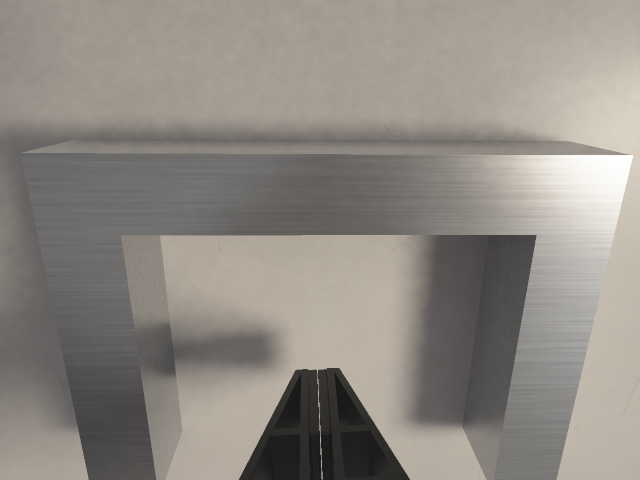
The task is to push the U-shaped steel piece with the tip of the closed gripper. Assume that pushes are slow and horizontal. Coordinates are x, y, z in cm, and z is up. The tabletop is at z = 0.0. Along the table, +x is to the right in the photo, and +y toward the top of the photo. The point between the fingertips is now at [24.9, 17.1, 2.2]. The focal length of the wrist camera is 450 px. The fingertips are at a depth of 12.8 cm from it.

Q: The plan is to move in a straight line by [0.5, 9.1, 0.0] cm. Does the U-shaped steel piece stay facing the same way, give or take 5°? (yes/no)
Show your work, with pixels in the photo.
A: The push goes from [318, 393] to [339, 44].
In the photo, it goes mostly up.
The center of mass is at [328, 279]. Projected to the push's height, it's at [329, 293].
The push's line passes through the center of mass.
Pushing up, through the center of mass, slides it with almost no turn.
Answer: yes

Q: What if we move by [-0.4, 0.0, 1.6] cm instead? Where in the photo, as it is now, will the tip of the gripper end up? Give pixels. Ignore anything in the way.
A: [305, 434]

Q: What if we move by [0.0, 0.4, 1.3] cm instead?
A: [319, 413]
